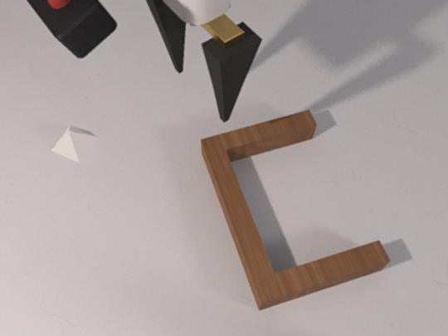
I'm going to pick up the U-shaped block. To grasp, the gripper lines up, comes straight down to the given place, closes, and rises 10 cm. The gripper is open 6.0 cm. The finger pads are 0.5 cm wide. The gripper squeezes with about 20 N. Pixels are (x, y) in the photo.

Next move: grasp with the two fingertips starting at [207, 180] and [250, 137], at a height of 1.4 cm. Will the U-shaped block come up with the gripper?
No.
